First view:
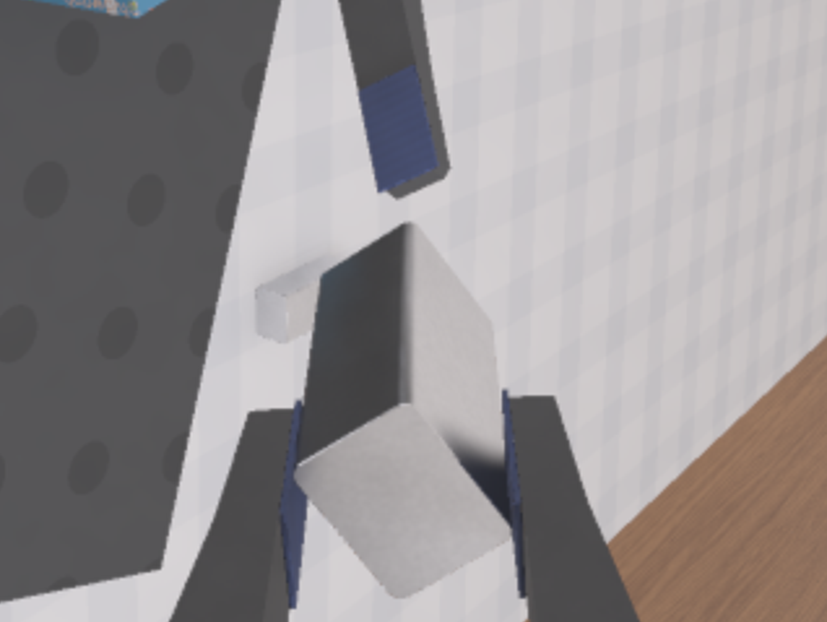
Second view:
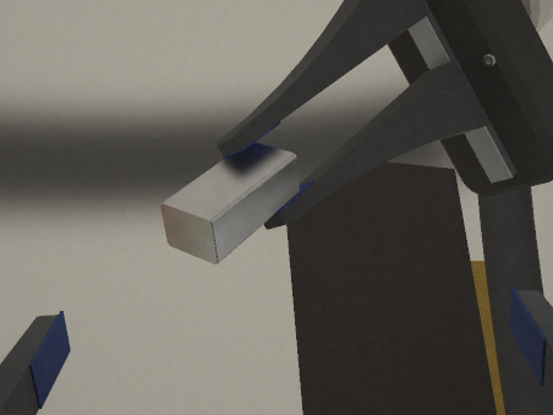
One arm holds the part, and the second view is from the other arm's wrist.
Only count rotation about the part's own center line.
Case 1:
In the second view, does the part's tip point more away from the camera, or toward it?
toward

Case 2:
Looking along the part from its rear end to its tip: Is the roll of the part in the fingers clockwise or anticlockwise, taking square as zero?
anticlockwise

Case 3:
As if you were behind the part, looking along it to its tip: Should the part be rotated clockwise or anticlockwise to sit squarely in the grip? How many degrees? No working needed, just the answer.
clockwise, 31.2°
